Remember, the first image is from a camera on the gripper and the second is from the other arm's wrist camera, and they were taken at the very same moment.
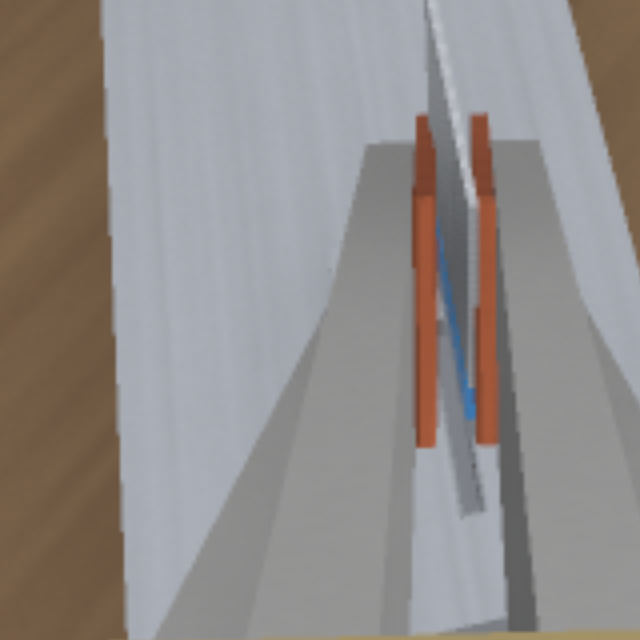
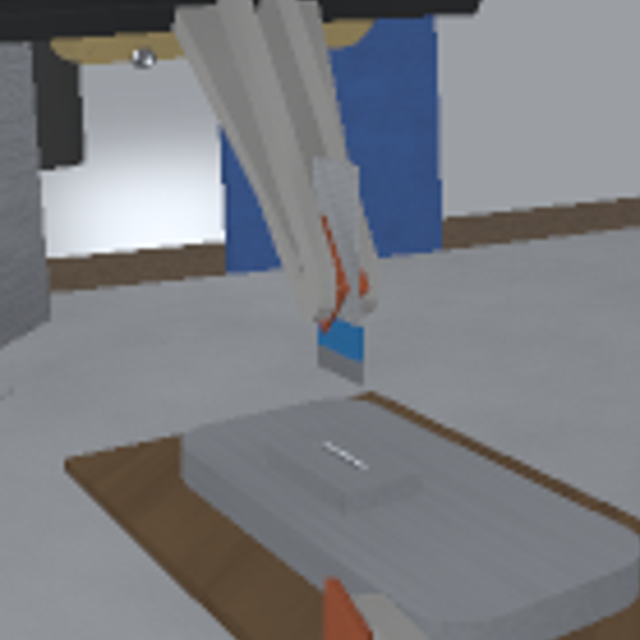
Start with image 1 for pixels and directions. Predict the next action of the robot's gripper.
It's lined up and straight, so push it straight in.
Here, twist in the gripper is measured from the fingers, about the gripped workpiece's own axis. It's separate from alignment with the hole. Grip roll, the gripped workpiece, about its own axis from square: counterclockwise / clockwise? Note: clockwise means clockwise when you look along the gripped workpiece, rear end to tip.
Counterclockwise
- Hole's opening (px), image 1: [455, 410]
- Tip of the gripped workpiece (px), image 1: [453, 338]
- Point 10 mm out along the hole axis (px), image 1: [454, 363]
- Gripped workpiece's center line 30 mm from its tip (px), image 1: [450, 140]
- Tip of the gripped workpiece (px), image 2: [340, 375]
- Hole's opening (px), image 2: [341, 455]
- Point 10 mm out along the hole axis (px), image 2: [340, 401]
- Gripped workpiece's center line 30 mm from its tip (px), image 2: [336, 199]
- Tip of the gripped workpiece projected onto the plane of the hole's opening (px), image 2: [341, 456]
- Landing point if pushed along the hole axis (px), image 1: [454, 409]
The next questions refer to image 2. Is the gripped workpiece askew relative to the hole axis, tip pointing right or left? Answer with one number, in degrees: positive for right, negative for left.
0
